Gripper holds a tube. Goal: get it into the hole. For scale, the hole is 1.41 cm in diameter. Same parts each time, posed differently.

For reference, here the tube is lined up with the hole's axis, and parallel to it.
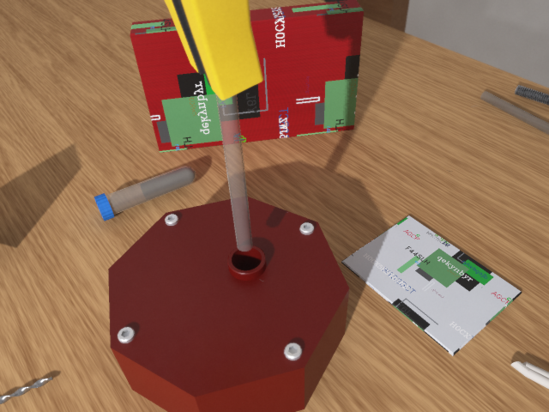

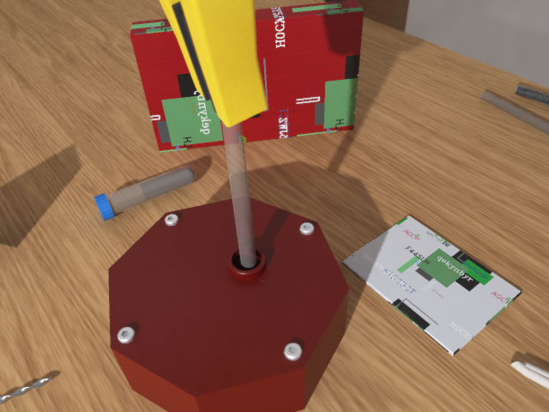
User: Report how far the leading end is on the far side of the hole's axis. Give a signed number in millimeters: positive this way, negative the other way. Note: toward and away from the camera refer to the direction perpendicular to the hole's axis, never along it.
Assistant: -2.1
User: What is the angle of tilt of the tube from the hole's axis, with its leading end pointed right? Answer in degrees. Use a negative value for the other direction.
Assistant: 0
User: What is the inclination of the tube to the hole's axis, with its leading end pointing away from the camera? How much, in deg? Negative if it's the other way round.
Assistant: 0
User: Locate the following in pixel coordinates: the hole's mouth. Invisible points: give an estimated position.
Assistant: (246, 258)
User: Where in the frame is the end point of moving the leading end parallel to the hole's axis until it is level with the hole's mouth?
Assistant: (248, 262)

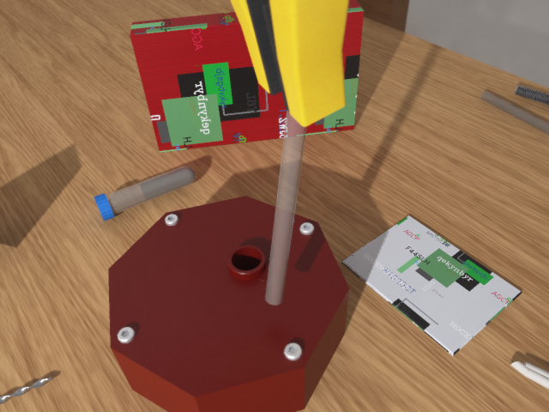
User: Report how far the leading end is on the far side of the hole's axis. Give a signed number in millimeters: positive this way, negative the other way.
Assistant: -30.6
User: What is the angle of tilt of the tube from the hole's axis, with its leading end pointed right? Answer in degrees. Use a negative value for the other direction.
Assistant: -9
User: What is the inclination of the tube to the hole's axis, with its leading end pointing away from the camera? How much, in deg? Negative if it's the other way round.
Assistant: -11
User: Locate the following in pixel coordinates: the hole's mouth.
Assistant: (246, 258)
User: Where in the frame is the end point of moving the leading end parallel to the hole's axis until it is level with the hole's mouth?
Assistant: (274, 311)

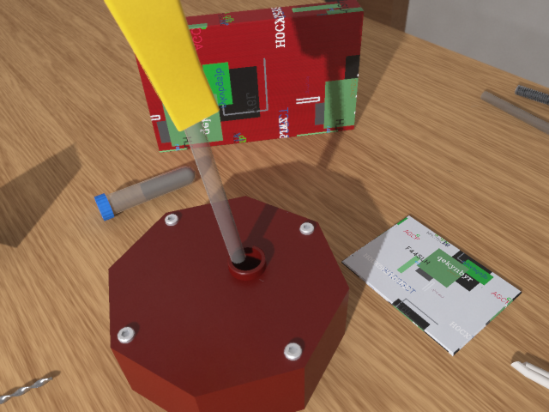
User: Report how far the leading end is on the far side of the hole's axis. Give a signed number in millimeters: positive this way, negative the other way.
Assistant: 1.1
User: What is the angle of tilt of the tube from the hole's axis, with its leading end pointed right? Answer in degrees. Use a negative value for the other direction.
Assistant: 7
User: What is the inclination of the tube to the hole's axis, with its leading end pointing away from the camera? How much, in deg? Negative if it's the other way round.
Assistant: 1
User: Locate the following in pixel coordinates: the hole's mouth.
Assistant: (246, 258)
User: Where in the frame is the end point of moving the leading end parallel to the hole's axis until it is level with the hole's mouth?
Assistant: (238, 258)

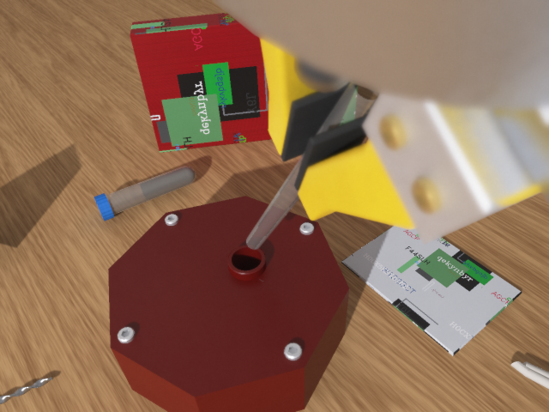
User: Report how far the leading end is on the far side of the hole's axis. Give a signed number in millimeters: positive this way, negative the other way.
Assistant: -2.5
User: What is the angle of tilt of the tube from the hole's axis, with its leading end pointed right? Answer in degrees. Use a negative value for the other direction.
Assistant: -12
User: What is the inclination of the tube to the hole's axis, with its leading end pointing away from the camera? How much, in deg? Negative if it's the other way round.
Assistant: 29
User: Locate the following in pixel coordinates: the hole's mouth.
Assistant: (246, 258)
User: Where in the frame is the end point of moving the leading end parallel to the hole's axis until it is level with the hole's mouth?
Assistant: (256, 261)

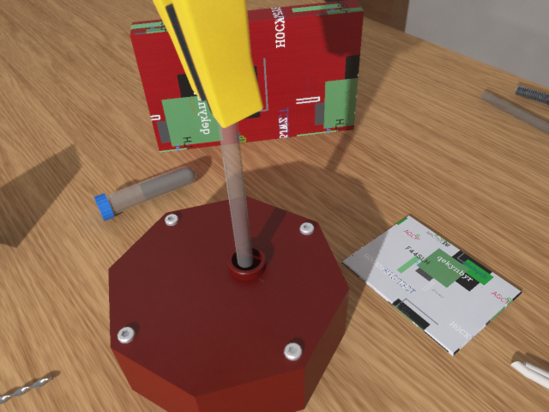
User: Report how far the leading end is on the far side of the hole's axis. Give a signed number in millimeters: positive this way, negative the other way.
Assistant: -1.8
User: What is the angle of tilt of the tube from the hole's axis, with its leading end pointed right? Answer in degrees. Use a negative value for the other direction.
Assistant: 0
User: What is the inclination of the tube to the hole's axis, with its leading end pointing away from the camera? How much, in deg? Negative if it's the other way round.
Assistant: 0
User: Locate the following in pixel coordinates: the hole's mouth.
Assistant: (246, 258)
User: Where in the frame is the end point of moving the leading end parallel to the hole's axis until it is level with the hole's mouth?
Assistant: (245, 261)

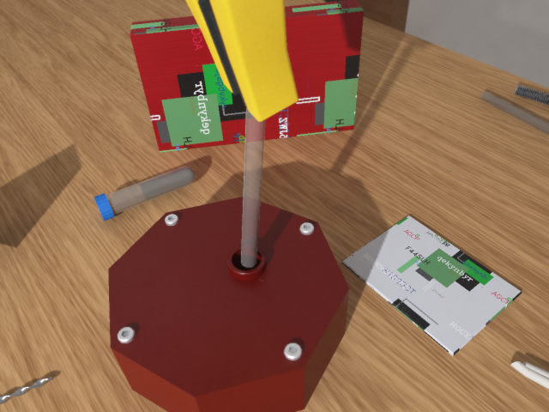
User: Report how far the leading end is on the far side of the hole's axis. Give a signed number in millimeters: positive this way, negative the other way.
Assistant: -4.3
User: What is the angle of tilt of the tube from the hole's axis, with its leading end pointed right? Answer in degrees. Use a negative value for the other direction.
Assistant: -7
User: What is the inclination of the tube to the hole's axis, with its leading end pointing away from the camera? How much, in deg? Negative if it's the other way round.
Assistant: -1
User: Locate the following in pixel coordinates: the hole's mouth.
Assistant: (246, 258)
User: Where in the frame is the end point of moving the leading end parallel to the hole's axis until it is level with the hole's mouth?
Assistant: (249, 265)
